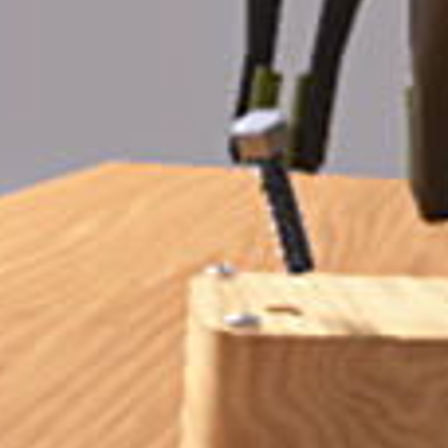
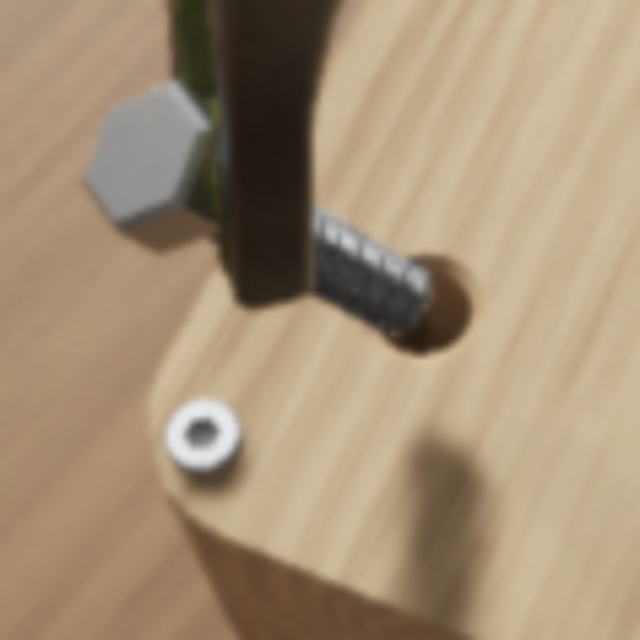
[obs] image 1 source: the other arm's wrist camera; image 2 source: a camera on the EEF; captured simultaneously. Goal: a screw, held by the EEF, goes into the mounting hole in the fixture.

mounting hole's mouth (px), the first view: x=291, y=309
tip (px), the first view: x=300, y=269
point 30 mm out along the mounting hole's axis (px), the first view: x=301, y=120
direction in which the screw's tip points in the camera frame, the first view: [0.23, 0.91, 0.35]
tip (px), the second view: x=399, y=299
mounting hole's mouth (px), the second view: x=422, y=307
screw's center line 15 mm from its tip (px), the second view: x=259, y=220
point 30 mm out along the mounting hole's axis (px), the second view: x=357, y=47
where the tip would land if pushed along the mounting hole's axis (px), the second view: x=412, y=350
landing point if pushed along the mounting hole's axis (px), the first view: x=298, y=313

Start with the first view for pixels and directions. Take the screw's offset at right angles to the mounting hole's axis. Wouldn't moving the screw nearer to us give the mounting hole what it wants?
No

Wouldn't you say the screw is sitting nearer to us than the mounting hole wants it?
Yes

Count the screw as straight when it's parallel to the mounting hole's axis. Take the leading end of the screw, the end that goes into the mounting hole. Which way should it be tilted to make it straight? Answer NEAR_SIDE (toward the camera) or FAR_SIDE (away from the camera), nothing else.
NEAR_SIDE

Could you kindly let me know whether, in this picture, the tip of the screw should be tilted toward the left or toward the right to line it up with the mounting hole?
The tip should be tilted toward the left.

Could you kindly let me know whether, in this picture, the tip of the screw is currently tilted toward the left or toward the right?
The tip is tilted toward the right.

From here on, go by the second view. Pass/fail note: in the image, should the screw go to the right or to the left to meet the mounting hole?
To the right

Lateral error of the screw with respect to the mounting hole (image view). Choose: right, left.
Left

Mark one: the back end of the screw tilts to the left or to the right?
left

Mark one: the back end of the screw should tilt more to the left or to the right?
right
